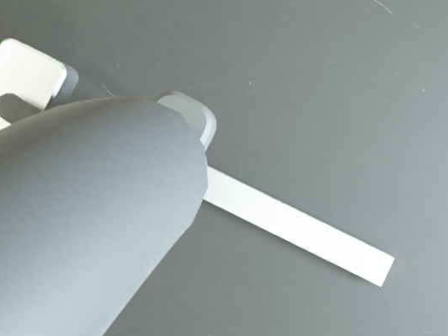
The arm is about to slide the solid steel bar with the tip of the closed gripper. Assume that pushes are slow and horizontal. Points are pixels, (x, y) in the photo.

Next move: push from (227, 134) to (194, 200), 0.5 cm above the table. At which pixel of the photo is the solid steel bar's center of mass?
(292, 224)

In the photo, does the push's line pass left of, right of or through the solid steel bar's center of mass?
Left of it

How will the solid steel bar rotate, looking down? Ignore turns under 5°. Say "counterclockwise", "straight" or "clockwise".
counterclockwise
